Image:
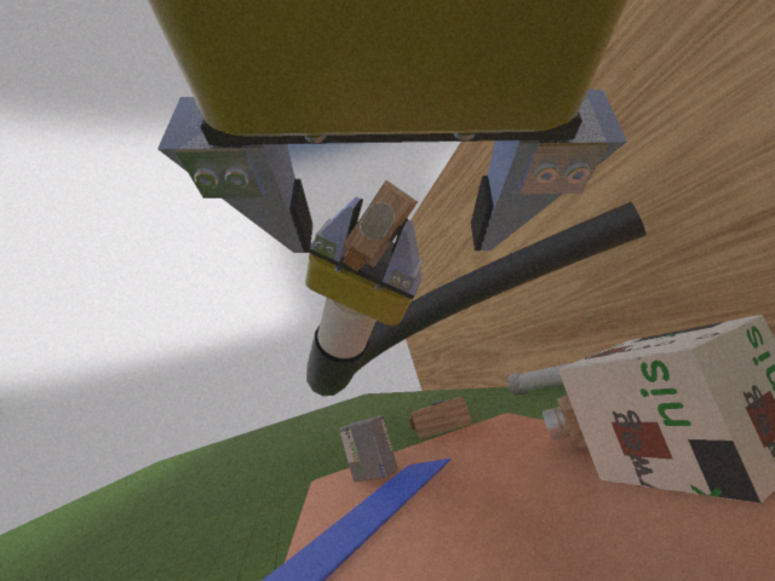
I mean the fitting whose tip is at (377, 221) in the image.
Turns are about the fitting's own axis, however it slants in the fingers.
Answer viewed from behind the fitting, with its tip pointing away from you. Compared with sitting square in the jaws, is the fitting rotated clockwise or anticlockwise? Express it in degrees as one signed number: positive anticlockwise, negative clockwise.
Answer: +10
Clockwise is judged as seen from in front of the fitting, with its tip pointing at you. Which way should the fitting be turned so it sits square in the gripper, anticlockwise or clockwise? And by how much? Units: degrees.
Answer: 10° anticlockwise
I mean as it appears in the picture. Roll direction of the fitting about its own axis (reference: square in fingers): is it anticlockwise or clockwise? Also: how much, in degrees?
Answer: 10° clockwise
